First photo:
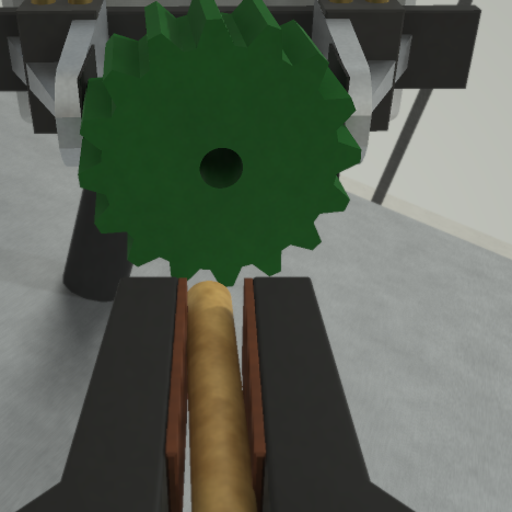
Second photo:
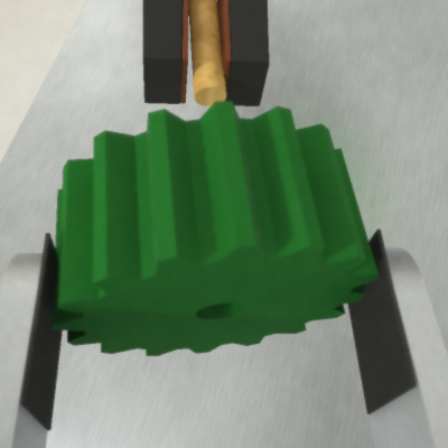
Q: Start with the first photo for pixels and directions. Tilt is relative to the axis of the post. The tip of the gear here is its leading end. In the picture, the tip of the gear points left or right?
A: right

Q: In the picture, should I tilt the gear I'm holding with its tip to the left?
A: Yes

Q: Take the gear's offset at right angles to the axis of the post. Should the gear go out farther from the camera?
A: Yes

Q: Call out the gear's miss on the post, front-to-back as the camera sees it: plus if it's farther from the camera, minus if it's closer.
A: -8.7 mm

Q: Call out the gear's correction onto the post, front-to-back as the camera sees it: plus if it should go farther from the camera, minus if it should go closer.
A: +8.7 mm

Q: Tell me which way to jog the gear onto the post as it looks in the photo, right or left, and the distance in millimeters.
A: Left, 4.2 millimeters
